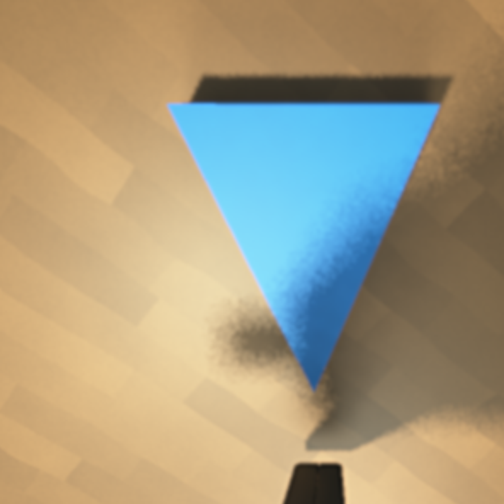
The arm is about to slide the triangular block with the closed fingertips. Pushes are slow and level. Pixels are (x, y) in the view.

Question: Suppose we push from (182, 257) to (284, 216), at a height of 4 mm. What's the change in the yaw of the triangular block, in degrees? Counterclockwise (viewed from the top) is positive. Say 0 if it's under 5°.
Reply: 0
